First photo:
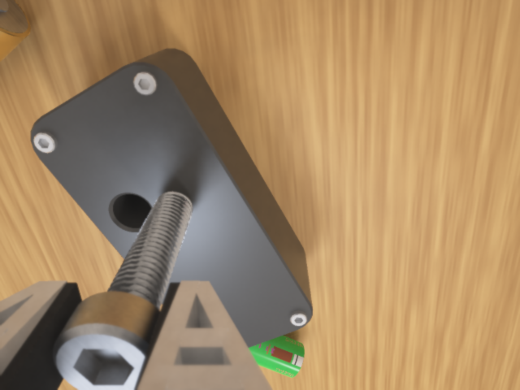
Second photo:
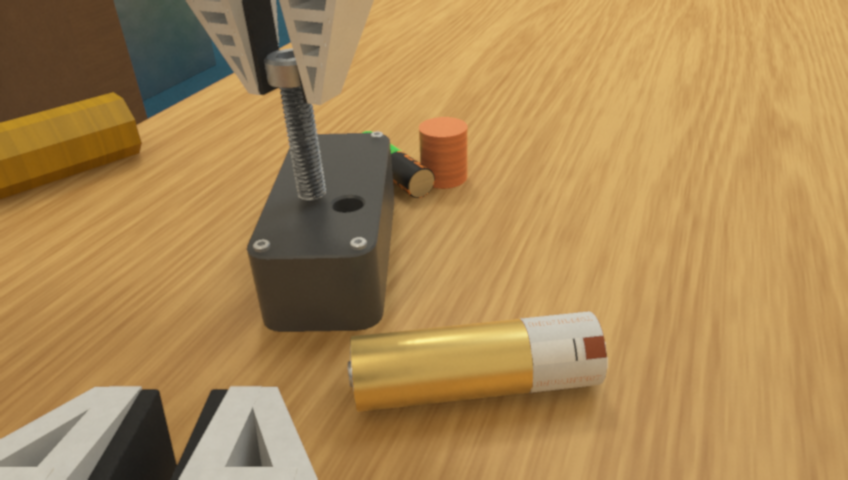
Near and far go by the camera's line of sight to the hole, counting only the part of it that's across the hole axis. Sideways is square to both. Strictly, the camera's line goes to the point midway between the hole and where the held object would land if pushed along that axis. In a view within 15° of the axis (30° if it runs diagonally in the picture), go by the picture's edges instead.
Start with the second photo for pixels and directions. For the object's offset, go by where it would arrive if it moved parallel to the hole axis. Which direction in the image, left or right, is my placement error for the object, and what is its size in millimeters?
Left, 11.7 mm
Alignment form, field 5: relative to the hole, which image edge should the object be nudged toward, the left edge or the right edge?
Right edge
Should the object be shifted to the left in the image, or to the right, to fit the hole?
It should be shifted to the right.
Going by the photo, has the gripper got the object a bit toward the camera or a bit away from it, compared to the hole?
A bit away from the camera, 5.5 mm.
